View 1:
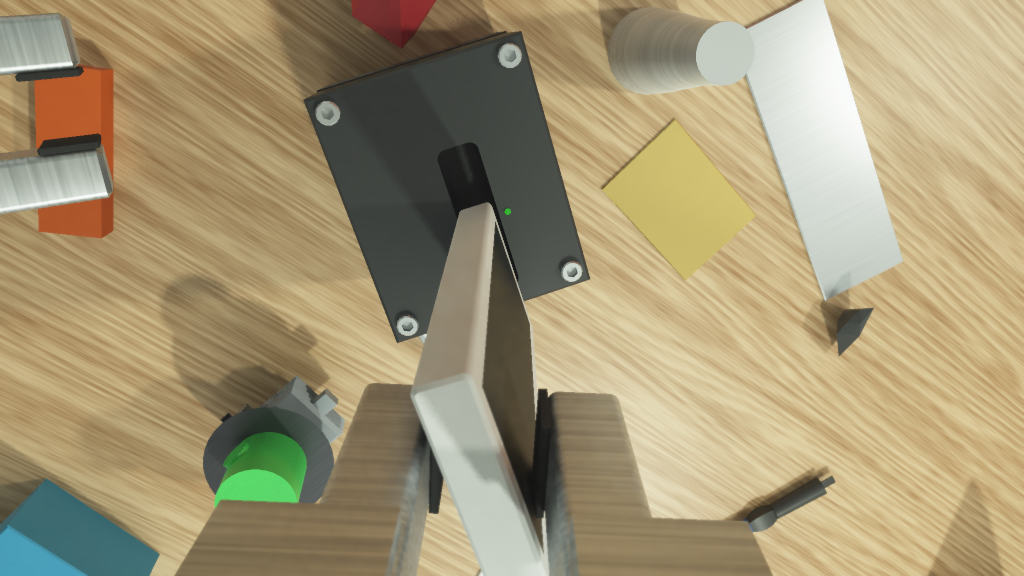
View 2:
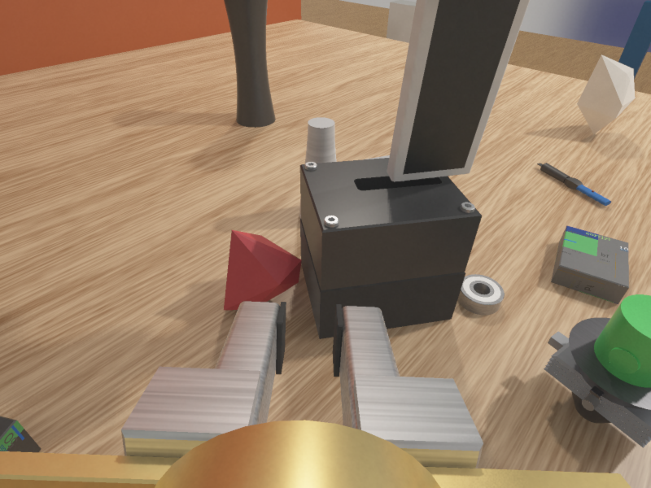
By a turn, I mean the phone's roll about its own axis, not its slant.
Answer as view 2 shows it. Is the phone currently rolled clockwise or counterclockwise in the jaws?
Counterclockwise
